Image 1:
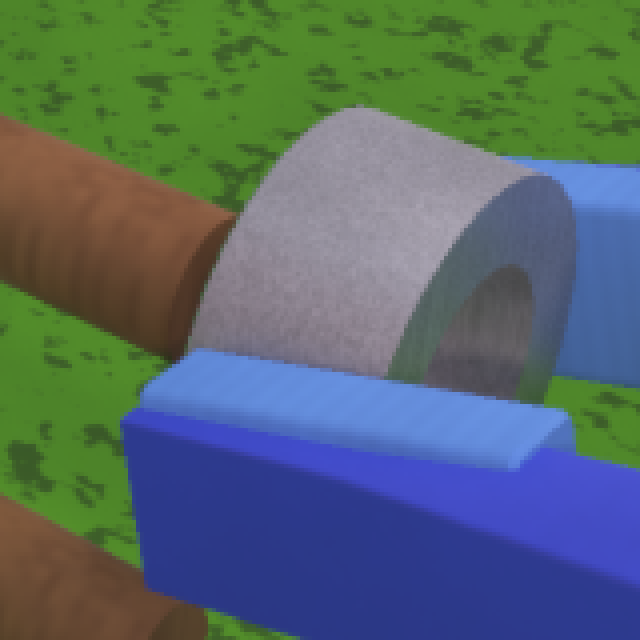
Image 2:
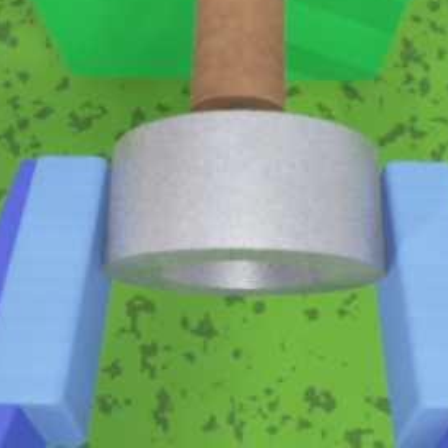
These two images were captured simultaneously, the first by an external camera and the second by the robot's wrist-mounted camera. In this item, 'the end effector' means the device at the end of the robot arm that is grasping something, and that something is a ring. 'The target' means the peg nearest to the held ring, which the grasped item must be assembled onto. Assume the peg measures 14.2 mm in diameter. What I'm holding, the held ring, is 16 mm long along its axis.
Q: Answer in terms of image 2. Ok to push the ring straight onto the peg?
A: Yes. It's lined up and straight, so push it straight on.

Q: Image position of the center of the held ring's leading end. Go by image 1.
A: (293, 310)

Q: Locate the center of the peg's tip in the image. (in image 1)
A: (213, 293)

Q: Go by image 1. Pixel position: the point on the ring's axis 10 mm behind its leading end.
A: (400, 358)

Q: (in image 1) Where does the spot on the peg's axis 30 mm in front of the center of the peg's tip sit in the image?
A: (541, 441)

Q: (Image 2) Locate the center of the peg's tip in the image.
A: (237, 114)

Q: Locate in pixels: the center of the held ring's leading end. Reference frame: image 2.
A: (245, 158)

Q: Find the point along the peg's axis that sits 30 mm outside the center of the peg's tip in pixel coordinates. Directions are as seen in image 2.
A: (232, 333)

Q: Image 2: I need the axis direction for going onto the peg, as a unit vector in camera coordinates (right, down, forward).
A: [0.01, -0.89, 0.45]

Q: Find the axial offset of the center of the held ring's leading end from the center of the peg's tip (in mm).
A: 7.0 mm

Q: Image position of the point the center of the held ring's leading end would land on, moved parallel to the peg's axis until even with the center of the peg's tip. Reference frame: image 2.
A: (246, 112)

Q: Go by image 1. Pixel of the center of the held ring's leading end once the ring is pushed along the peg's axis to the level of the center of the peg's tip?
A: (222, 278)
